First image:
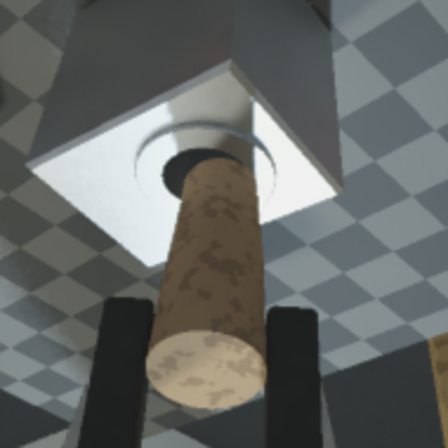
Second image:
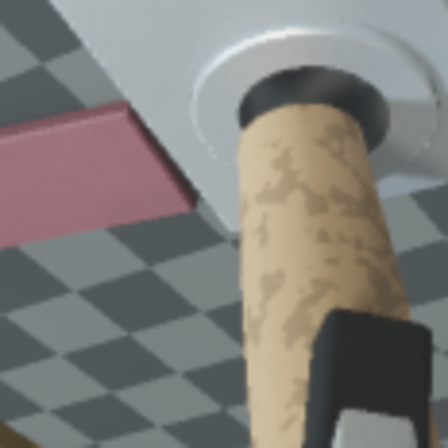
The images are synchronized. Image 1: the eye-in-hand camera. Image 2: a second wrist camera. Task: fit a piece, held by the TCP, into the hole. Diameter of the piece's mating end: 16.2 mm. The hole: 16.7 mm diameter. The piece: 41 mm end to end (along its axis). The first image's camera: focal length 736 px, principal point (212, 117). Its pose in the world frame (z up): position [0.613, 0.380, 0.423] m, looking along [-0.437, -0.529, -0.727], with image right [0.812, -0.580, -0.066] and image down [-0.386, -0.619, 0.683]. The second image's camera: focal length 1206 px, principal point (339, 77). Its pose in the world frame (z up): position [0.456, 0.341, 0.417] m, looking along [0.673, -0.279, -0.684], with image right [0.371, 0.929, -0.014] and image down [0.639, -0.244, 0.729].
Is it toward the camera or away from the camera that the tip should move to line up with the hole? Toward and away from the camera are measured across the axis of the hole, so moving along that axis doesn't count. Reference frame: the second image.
Toward
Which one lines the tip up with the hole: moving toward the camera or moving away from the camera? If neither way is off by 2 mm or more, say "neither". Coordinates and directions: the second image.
Toward
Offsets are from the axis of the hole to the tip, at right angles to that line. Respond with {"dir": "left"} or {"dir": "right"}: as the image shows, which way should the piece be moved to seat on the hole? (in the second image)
{"dir": "right"}
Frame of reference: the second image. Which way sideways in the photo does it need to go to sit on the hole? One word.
right
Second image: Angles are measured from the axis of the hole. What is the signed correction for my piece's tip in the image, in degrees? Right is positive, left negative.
9°
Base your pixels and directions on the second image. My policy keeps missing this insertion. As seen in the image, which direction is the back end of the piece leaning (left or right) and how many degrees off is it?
Right, 9 degrees
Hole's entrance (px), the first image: (204, 178)
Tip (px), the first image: (221, 187)
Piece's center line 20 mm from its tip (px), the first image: (214, 264)
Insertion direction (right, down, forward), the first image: [0.07, -0.68, 0.73]
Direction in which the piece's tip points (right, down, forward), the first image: [0.06, -0.56, 0.83]
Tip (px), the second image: (300, 144)
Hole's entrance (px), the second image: (314, 118)
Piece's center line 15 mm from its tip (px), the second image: (317, 259)
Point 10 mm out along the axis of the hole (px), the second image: (311, 191)
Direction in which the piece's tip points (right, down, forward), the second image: [-0.14, -0.75, 0.65]
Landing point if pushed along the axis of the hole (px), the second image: (300, 135)
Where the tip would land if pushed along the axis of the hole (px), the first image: (221, 182)
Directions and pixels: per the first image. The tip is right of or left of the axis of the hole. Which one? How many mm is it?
3.2 mm right
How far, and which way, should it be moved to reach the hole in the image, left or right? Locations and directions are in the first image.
3.2 mm left
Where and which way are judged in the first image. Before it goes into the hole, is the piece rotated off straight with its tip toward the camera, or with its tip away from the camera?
It's rotated with its tip away from the camera.
